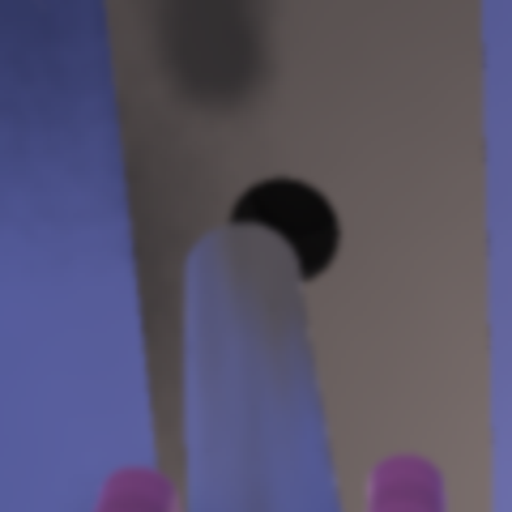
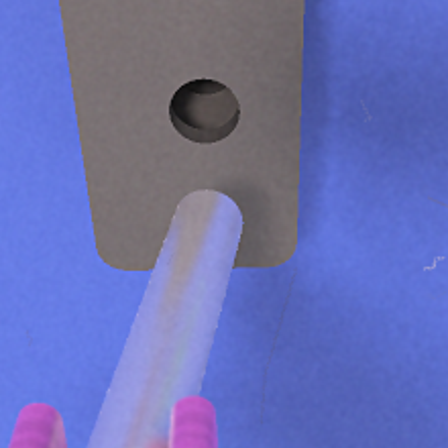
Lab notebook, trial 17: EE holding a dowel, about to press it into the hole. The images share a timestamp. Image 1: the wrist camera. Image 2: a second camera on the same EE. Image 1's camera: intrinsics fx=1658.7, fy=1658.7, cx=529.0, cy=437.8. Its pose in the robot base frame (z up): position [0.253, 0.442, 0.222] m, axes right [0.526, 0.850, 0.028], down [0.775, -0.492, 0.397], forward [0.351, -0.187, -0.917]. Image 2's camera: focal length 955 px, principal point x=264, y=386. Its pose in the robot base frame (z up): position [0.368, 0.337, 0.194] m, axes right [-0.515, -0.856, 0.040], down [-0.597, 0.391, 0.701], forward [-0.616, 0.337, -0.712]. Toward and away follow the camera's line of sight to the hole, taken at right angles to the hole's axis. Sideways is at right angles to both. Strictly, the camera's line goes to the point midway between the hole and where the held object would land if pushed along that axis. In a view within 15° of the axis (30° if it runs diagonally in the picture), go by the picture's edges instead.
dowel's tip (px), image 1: x=242, y=277
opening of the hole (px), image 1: x=284, y=232
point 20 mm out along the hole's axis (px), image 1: x=265, y=281
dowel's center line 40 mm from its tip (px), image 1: x=258, y=448
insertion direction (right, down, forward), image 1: [-0.03, -0.40, 0.92]
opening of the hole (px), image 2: x=204, y=112
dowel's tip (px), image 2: x=208, y=220
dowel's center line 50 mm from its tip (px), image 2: x=150, y=403
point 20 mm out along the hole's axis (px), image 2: x=203, y=165
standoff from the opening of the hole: 31.5 mm
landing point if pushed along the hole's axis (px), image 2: x=209, y=130
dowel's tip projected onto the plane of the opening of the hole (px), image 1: x=275, y=199
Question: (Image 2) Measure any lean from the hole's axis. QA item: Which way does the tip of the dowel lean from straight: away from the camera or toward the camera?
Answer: The tip leans 4° away from the camera.
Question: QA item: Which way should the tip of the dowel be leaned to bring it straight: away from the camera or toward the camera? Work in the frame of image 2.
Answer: The tip should be leaned 4° toward the camera.
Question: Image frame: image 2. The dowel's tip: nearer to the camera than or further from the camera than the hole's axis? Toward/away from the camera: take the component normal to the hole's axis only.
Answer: further
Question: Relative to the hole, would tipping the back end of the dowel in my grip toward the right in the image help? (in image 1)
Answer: No
